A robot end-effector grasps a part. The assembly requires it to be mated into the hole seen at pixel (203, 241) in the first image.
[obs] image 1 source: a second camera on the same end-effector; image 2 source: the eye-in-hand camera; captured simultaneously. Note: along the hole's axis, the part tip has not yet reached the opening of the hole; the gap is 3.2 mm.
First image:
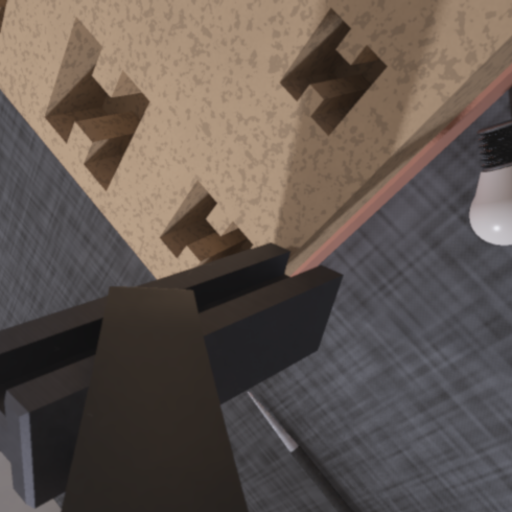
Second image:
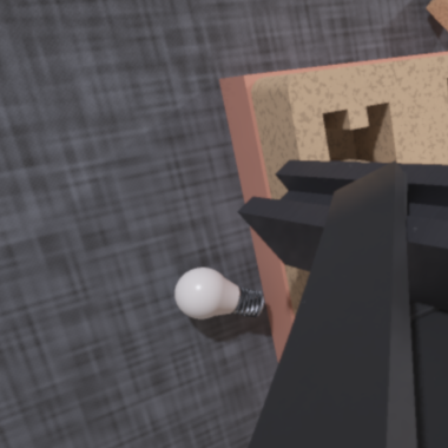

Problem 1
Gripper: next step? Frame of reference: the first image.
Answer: Tilt the part's back end 6.6 degrees toward the bottom of the picture and 3.4 degrees to the near side, pivoting on its tip. Roll it 29.6 degrees clockwise, as seen from its back end. Move the part 30 mm toward the top of the picture and 25 mm to the far side. Then guide it straight in.
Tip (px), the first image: (296, 295)
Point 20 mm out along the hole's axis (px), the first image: (164, 258)
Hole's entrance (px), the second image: (362, 146)
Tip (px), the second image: (285, 212)
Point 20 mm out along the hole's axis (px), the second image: (392, 148)
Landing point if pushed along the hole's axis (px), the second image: (281, 211)
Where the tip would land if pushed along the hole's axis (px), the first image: (302, 291)
